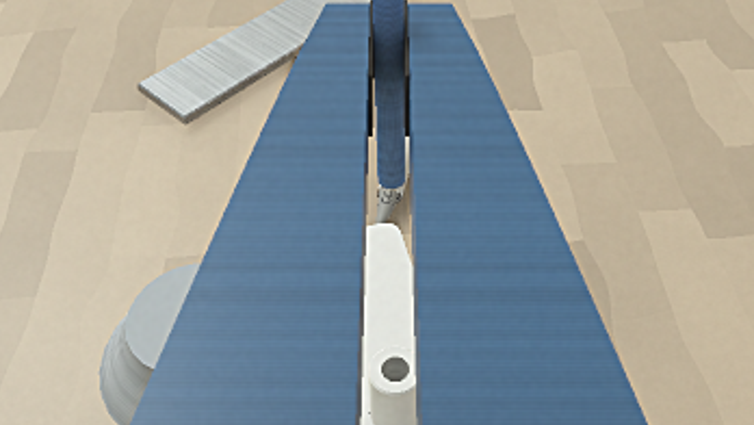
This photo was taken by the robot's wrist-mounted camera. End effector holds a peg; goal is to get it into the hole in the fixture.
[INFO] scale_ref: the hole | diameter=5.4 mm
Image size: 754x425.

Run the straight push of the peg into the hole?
Yes. It's lined up and straight, so guide it straight in.
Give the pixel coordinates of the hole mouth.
(395, 369)
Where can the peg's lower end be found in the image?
(391, 181)
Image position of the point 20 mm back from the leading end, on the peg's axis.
(389, 85)
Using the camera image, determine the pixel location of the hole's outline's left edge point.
(381, 369)
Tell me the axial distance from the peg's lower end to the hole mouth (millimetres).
49.0
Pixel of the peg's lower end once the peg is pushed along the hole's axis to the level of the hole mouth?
(395, 368)
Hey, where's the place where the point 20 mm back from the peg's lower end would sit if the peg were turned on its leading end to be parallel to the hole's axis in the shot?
(389, 85)
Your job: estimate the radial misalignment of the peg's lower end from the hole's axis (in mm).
0.1
